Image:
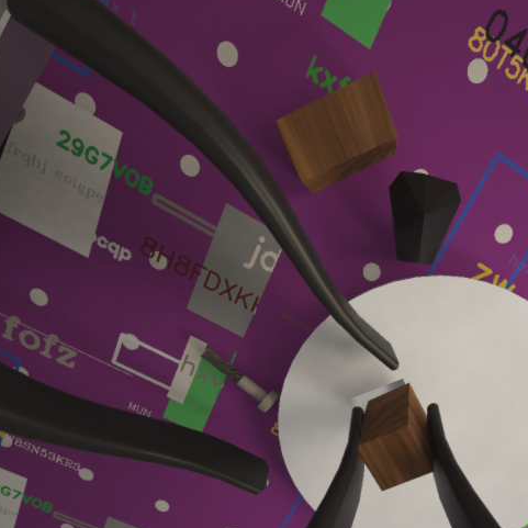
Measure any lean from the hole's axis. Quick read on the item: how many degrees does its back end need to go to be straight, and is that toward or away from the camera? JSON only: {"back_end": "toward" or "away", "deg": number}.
{"back_end": "toward", "deg": 2}
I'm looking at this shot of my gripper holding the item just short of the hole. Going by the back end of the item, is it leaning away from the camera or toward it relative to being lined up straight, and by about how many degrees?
Away from the camera, 2°
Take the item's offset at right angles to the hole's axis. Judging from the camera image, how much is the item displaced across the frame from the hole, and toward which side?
4.8 mm toward the right
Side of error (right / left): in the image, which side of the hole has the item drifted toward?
Right
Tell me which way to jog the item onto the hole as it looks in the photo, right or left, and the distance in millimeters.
Left, 4.8 millimeters
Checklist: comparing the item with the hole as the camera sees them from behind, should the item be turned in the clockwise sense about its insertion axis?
Yes
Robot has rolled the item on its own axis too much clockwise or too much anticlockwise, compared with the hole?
anticlockwise
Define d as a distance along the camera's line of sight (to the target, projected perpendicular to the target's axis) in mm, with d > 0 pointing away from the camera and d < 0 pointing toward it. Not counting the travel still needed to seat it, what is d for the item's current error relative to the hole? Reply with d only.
-4.6
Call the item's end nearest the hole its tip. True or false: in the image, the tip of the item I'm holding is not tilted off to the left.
True
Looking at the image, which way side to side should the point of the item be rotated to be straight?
Left
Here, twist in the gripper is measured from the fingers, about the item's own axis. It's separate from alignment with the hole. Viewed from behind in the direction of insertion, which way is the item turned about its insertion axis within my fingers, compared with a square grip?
Anticlockwise
